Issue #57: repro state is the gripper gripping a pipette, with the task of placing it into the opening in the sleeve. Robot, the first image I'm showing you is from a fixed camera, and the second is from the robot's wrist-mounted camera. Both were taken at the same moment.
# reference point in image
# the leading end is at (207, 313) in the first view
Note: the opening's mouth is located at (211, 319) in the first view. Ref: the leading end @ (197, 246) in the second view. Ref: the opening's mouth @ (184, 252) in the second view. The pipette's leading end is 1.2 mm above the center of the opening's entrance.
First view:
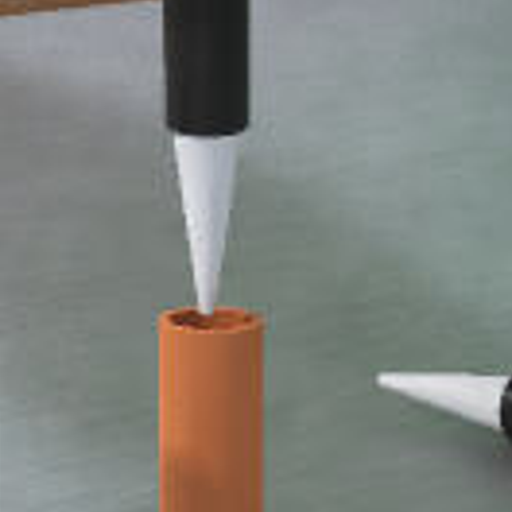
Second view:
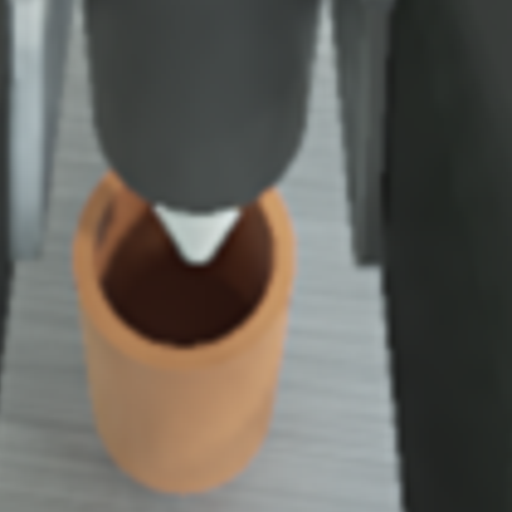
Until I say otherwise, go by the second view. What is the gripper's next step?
It's lined up and straight, so guide it straight in.
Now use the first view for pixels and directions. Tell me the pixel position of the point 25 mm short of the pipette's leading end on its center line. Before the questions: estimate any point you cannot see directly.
(207, 167)
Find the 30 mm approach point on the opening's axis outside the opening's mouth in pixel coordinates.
(210, 143)
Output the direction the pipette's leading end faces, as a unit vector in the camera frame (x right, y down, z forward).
[0.01, 1.00, 0.05]
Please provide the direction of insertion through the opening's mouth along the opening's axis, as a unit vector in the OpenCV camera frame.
[0.01, 1.00, 0.06]
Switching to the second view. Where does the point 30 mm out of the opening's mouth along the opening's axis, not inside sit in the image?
(185, 123)
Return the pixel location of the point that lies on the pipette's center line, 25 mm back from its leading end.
(199, 141)
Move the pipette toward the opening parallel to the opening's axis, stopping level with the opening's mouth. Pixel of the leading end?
(197, 251)
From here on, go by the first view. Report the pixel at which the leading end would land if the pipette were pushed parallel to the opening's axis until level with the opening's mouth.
(207, 320)
